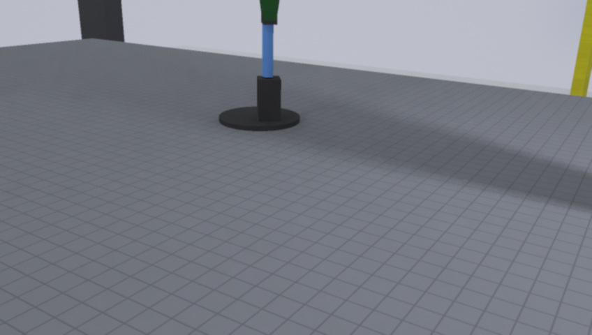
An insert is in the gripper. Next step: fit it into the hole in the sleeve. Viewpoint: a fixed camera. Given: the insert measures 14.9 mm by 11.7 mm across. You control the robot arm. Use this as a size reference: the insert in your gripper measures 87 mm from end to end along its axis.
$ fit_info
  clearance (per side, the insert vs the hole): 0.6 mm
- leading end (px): (268, 76)
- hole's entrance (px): (268, 77)
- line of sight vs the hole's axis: 80°
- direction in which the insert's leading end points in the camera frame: [-0.02, 0.95, 0.33]
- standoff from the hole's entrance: 1.1 mm
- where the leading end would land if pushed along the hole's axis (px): (268, 77)
